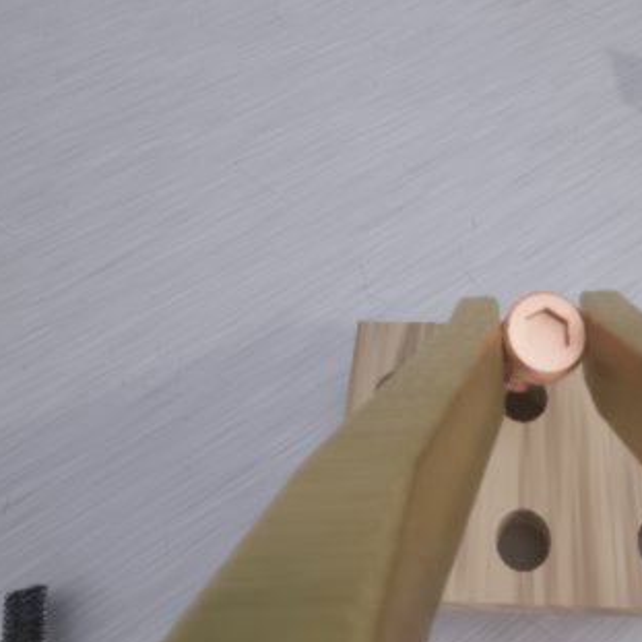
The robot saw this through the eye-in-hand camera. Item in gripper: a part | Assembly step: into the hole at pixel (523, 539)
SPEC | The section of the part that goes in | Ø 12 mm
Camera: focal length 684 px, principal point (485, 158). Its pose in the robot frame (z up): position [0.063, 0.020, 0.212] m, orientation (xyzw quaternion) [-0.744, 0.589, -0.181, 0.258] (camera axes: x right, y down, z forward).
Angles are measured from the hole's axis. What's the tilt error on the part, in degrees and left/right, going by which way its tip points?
8.9° left

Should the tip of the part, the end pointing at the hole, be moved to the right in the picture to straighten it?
Yes

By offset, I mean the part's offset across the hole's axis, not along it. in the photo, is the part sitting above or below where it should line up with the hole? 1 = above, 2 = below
1

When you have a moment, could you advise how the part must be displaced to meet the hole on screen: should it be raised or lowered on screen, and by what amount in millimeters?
Lowered, 37 mm

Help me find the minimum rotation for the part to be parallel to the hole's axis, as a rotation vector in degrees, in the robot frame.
[-10, 5, 0]

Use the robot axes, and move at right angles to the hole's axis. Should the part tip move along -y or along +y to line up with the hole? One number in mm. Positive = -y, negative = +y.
9

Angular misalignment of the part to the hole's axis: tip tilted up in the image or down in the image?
Up

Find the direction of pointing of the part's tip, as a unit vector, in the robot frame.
[0.09, 0.18, -0.98]

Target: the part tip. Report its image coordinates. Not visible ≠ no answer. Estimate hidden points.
(519, 368)

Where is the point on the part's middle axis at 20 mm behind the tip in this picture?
(533, 349)

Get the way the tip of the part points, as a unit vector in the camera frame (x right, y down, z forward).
[-0.12, 0.48, 0.87]

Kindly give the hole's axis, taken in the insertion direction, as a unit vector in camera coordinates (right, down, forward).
[0.03, 0.60, 0.80]

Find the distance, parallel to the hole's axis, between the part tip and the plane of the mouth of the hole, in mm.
Unclear when looking along the axis: roughly 5 to 24 mm. A side view would help.

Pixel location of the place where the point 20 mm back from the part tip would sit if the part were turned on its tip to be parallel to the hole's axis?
(519, 338)

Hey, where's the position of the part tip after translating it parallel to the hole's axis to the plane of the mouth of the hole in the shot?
(519, 379)
